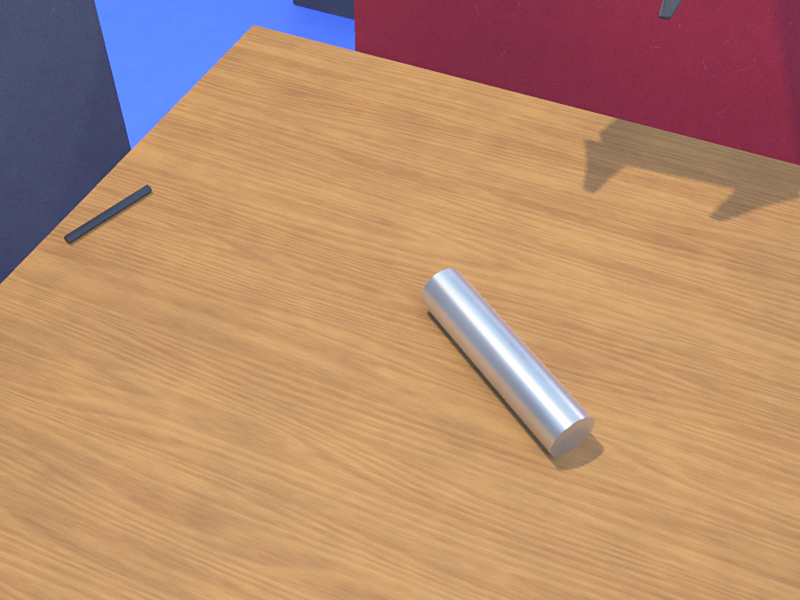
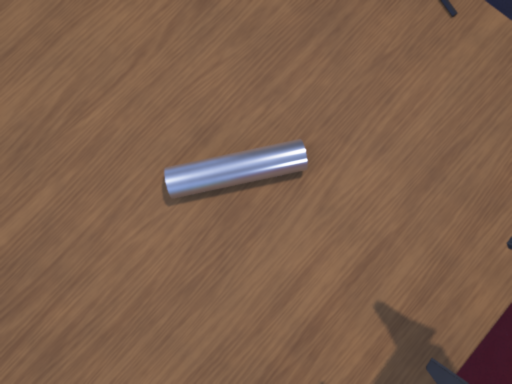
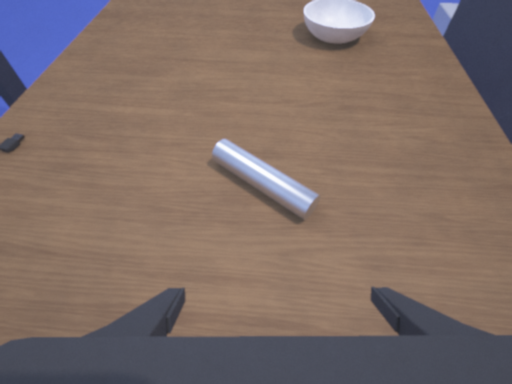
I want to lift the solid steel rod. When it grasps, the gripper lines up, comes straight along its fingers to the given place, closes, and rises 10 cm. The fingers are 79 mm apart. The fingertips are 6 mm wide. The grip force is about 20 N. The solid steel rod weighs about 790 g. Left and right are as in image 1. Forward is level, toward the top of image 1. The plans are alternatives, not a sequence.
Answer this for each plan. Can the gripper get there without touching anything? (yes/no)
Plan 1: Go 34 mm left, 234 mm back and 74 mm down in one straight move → yes
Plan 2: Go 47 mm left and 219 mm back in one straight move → yes
